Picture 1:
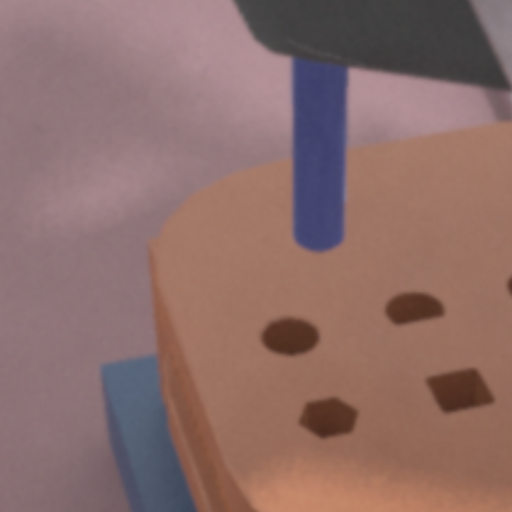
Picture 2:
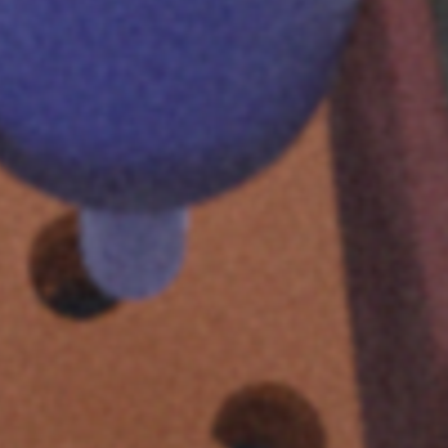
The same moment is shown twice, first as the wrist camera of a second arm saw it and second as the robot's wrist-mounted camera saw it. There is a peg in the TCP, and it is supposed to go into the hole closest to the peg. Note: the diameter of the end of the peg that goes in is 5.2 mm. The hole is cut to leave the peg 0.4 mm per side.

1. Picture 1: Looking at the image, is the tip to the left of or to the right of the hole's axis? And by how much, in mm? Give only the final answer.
2.9 mm right
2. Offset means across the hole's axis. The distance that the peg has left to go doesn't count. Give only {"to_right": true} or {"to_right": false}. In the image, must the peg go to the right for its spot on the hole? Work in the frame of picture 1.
{"to_right": false}
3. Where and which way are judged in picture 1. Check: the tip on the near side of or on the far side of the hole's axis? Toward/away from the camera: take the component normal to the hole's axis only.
Far side
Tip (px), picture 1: (318, 240)
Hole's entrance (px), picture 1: (290, 335)
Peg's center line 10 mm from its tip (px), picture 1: (319, 155)
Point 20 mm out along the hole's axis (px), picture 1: (289, 173)
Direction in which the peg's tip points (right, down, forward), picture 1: [0.02, 0.71, 0.70]
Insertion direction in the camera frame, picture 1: [0.02, 0.71, 0.70]
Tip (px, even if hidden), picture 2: (134, 249)
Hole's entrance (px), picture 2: (80, 264)
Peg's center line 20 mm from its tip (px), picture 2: (134, 144)
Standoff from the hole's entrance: 10.8 mm
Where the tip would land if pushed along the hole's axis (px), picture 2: (134, 294)
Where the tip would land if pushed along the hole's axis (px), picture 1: (318, 324)
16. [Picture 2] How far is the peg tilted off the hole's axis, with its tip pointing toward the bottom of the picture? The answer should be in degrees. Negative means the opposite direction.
0
